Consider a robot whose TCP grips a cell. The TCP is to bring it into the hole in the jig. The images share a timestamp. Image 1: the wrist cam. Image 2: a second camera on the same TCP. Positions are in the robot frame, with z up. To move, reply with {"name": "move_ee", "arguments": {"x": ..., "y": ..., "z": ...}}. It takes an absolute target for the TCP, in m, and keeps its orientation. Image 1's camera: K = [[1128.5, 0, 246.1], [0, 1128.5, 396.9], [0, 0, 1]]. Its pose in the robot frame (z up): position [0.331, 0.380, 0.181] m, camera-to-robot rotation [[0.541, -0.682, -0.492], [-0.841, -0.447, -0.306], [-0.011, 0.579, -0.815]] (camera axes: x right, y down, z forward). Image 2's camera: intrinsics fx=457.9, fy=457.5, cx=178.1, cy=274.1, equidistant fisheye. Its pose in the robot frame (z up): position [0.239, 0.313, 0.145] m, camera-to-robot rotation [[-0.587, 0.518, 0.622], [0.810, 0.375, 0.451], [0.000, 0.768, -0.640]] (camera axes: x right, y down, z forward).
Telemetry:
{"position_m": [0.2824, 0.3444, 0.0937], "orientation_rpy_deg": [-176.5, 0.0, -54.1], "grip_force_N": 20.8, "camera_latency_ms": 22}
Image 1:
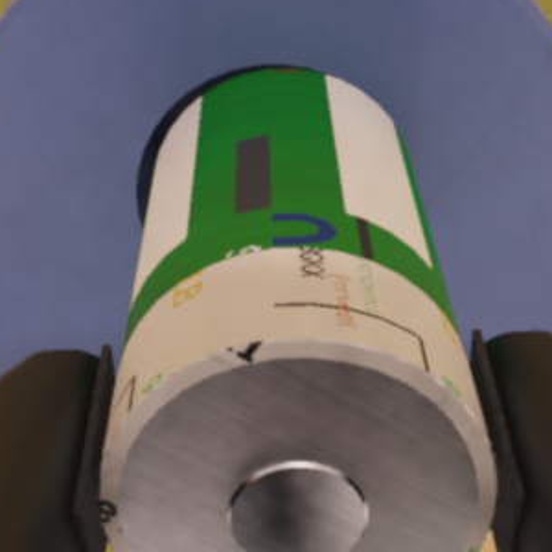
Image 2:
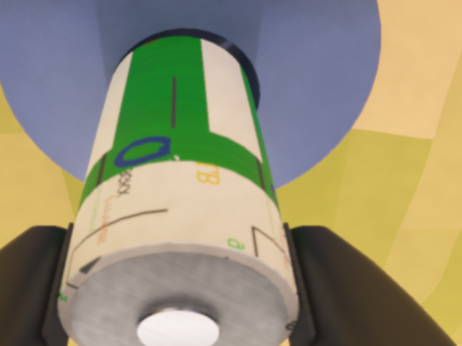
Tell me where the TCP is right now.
[0.2824, 0.3444, 0.0937]
